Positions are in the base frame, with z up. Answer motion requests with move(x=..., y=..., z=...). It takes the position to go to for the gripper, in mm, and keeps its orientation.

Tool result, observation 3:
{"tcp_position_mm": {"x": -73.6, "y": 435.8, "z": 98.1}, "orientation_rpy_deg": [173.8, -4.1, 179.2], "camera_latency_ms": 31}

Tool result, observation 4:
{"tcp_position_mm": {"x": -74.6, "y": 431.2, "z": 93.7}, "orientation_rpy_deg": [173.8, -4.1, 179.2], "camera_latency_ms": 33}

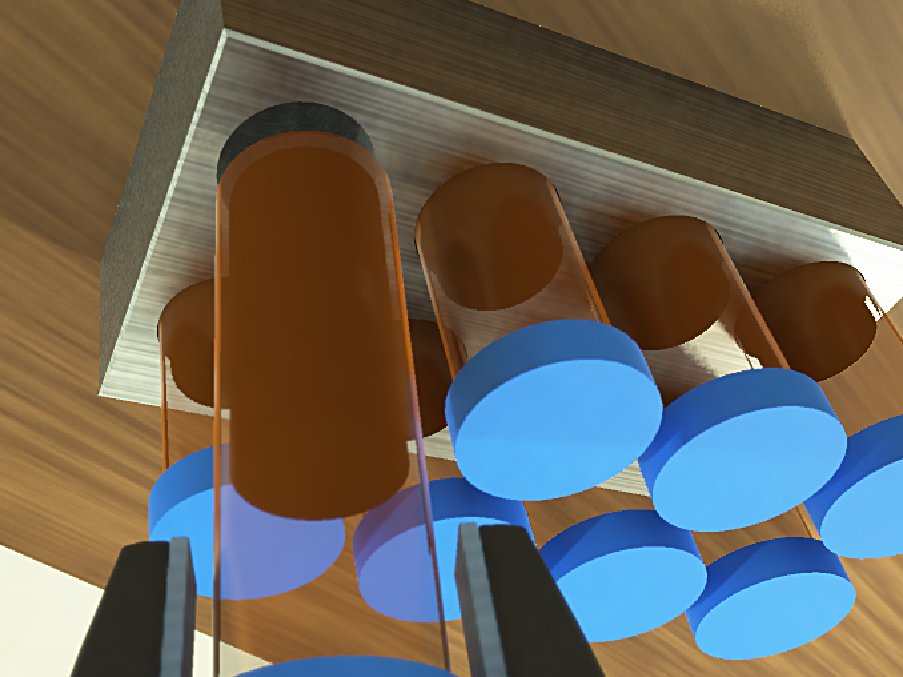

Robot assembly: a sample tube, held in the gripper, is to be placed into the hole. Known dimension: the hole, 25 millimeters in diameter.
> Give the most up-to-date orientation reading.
[173.8, -4.1, 179.2]
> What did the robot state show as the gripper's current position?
{"x": -74.6, "y": 431.2, "z": 93.7}
